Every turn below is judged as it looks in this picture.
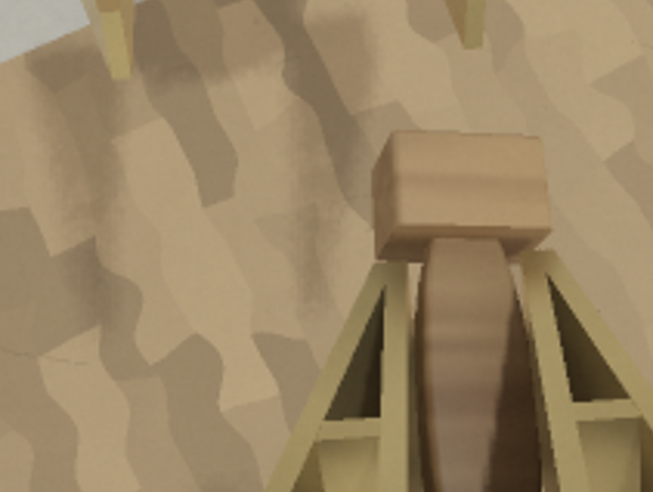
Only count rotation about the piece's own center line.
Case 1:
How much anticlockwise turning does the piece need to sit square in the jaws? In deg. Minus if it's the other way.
17
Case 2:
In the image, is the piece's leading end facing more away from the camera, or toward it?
Away
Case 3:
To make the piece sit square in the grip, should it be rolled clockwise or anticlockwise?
Anticlockwise
